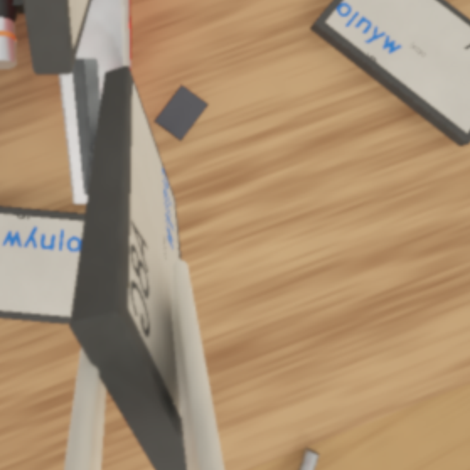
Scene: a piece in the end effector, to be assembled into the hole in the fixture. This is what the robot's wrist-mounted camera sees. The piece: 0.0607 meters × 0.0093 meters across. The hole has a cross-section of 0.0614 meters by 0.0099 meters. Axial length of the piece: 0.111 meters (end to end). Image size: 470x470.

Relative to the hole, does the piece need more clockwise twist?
Yes.
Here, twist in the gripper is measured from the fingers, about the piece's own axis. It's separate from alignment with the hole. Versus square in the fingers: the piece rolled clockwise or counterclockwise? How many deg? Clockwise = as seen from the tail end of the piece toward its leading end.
Counterclockwise, 17 degrees
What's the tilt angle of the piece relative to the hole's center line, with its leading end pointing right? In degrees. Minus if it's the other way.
0
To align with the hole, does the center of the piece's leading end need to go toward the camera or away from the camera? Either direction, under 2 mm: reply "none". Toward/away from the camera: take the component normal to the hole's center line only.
Away
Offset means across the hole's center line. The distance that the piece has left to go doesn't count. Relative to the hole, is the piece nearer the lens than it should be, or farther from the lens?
Nearer
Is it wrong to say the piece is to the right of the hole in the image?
No
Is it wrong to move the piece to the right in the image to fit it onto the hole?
Yes
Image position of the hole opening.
[90, 132]
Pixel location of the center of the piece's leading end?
[142, 141]
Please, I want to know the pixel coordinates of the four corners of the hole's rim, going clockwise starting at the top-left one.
[70, 57], [97, 57], [106, 195], [83, 195]
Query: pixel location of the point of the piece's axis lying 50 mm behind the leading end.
[144, 224]
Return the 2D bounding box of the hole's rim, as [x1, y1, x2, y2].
[70, 57, 106, 195]
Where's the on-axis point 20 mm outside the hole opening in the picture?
[85, 158]
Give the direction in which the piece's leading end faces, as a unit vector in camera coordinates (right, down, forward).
[-0.02, -0.57, 0.82]
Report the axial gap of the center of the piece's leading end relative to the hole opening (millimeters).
13 mm
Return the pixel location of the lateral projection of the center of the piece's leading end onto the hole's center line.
[87, 149]
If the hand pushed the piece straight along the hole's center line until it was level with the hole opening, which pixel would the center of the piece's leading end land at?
[142, 125]
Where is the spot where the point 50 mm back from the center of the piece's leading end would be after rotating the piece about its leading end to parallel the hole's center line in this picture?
[144, 224]
